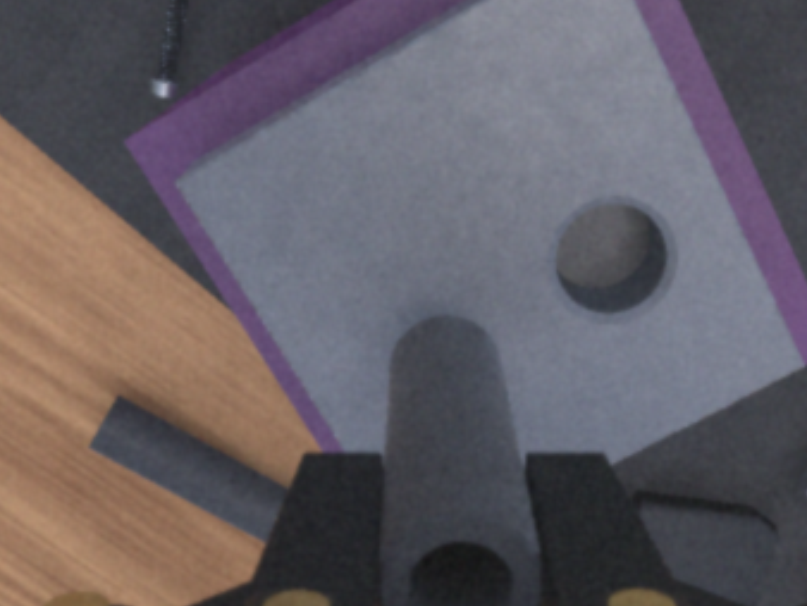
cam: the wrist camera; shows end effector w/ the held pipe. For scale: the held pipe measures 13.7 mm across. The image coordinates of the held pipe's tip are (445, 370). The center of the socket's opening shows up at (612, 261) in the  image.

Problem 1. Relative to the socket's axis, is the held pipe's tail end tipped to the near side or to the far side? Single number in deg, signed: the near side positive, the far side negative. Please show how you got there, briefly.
If it were straight, the held pipe would be seen about 18° from end-on
It's seen about 18° from end-on
Its tail end leans 18 - 18 = 0°
Answer: 0
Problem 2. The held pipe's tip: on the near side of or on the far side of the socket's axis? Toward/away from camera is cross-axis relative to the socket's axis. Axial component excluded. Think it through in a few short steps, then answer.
Tip at (445, 370), socket at (612, 261)
Gap along the axis ≈ 10.9 mm
Pushed straight in, it lands at (444, 343)
Its miss has a component of 28.3 px to the far side
Scale that way ≈ 7.62 px/mm
Offset = 28.3 / 7.62 = 3.7 mm
Answer: far side
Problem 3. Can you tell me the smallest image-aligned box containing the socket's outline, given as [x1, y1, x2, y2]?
[556, 205, 668, 315]
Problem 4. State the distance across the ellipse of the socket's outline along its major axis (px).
114
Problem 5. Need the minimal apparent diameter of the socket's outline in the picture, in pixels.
107
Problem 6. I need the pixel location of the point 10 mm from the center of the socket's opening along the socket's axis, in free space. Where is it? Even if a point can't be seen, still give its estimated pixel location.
(624, 281)
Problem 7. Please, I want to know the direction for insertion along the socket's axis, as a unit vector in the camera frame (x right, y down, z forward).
[-0.01, -0.40, 0.92]
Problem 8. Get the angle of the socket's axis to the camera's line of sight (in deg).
16
